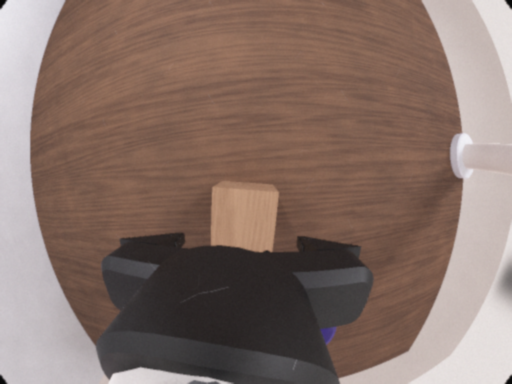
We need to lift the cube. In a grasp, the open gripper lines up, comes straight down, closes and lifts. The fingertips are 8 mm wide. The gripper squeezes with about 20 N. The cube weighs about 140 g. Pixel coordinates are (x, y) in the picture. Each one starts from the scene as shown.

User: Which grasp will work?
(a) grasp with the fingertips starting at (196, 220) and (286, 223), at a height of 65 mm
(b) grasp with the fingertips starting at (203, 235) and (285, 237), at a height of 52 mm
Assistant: (b)

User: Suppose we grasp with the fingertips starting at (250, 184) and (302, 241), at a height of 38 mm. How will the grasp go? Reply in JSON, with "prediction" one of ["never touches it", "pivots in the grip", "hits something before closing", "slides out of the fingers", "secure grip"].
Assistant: {"prediction": "hits something before closing"}

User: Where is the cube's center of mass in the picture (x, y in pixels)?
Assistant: (244, 213)

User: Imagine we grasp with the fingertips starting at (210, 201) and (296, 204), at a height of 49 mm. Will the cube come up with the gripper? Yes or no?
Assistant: Yes

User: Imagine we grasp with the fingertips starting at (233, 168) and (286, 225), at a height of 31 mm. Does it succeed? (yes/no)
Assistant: no
